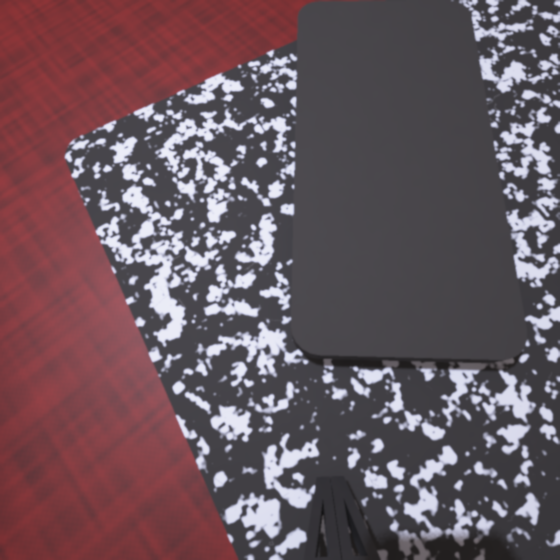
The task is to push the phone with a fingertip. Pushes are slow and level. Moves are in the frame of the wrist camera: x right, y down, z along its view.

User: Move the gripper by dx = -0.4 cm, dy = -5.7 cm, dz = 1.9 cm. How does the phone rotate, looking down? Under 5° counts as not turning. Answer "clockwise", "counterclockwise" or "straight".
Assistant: clockwise

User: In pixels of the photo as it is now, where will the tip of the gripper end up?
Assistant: [310, 289]

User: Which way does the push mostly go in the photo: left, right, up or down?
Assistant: up

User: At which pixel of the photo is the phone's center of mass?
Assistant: [390, 156]

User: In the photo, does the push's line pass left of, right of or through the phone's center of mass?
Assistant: Left of it

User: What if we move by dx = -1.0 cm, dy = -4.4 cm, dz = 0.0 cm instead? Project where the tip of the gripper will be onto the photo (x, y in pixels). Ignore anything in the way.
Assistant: [295, 336]
